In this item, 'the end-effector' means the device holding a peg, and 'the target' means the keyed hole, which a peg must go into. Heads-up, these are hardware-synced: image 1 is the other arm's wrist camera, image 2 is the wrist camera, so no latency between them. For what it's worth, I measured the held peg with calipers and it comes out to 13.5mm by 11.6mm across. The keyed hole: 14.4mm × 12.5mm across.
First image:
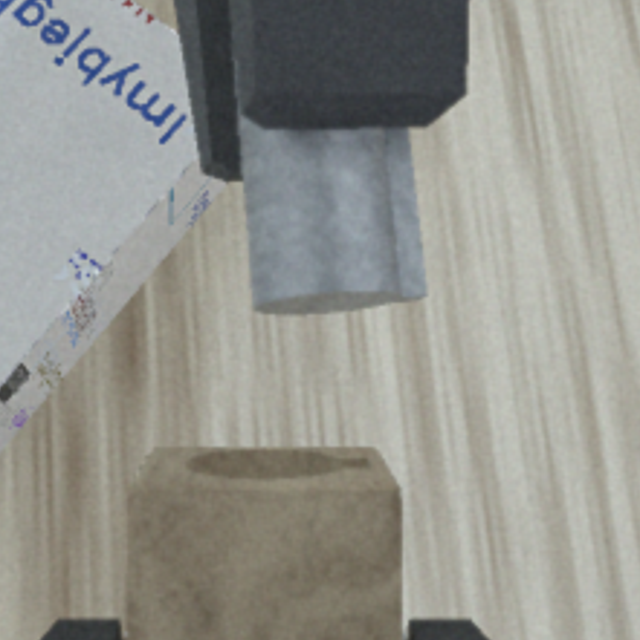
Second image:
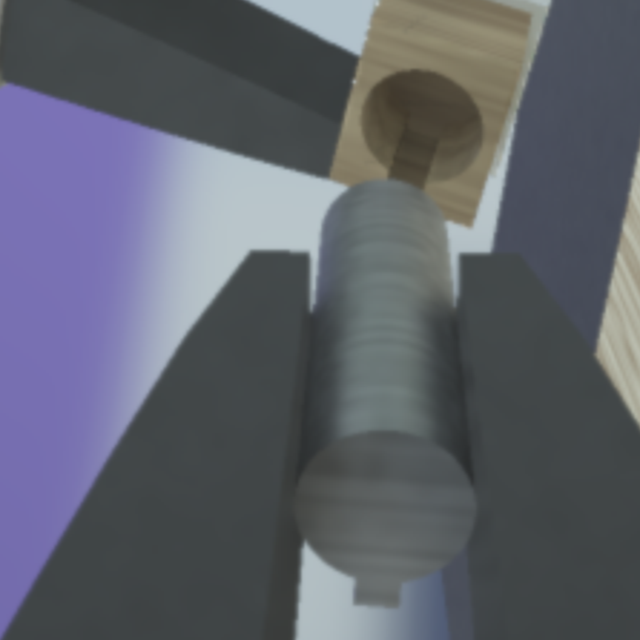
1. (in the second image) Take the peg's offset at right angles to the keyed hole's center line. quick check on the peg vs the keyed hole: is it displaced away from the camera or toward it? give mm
away from the camera, 4.9 mm

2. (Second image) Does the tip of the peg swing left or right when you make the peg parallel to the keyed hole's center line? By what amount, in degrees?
Right, 10.5°

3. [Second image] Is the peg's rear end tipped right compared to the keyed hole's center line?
Yes

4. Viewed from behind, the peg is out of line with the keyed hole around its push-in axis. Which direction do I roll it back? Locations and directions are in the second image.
Clockwise

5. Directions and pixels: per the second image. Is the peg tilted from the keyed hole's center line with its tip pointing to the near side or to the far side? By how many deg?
Far side, 5.1°

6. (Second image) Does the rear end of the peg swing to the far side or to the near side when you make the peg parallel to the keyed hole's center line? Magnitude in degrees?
Far side, 5.1°

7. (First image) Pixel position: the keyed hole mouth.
(264, 463)

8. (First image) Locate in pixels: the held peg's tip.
(327, 303)

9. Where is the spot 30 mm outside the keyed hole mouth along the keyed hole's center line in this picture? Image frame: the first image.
(264, 78)

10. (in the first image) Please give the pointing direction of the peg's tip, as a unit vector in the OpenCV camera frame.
[0.08, 0.97, -0.24]

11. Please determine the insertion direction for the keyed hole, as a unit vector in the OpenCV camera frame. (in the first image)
[0.00, 1.00, -0.05]

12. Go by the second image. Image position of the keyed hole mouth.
(421, 126)

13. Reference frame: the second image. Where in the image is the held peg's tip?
(384, 236)

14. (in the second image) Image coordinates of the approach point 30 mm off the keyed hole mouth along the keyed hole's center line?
(354, 319)

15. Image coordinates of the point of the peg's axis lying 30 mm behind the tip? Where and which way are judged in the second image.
(384, 497)

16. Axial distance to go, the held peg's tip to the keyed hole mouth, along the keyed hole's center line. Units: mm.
12.3 mm

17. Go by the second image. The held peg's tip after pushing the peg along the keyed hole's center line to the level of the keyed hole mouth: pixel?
(408, 167)

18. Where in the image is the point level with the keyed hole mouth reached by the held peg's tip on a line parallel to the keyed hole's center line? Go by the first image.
(327, 463)

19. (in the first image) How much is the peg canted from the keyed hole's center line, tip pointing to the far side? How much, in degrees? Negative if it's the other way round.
-10.7

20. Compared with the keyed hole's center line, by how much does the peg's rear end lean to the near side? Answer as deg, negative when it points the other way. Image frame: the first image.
-10.7
